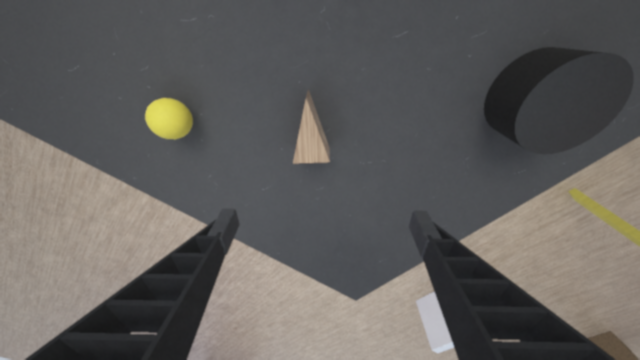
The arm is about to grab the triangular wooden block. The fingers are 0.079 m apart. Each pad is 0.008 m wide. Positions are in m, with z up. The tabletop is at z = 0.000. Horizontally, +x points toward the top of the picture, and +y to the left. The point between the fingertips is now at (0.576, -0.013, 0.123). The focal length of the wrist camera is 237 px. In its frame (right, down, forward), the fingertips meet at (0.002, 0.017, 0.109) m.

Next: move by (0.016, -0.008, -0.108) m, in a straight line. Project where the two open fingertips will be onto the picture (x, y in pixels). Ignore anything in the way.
(285, 110) and (383, 111)

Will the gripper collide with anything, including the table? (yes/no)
no

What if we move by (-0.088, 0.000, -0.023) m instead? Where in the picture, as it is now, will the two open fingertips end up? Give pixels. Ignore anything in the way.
(270, 283) and (376, 285)

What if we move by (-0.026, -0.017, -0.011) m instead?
(283, 238) and (425, 240)

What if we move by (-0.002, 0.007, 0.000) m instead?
(224, 219) and (394, 221)

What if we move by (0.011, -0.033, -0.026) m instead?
(311, 167) and (463, 168)

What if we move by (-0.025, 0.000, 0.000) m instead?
(247, 252) and (399, 254)

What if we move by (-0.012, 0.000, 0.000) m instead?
(242, 234) and (405, 236)

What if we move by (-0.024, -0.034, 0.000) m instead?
(313, 251) and (468, 254)

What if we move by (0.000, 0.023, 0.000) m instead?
(187, 216) and (358, 218)
